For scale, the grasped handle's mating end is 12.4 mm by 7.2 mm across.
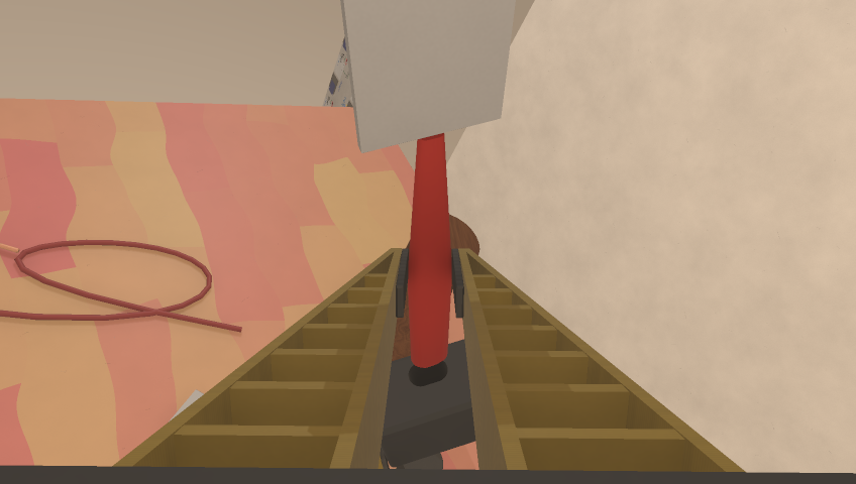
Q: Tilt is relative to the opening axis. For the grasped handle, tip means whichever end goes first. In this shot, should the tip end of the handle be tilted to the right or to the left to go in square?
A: It should be tilted to the right.
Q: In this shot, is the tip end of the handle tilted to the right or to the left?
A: It's tilted to the left.
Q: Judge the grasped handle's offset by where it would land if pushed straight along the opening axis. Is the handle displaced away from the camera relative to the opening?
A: No
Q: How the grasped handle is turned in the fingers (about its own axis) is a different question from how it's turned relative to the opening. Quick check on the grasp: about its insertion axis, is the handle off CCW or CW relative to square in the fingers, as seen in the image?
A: CCW
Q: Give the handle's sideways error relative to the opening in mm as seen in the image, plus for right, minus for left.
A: +1 mm
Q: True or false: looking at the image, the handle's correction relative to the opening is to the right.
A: False
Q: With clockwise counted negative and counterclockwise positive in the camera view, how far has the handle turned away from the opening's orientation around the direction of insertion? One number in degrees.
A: +5°
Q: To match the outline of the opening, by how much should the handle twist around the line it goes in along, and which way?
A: Clockwise, 5°.
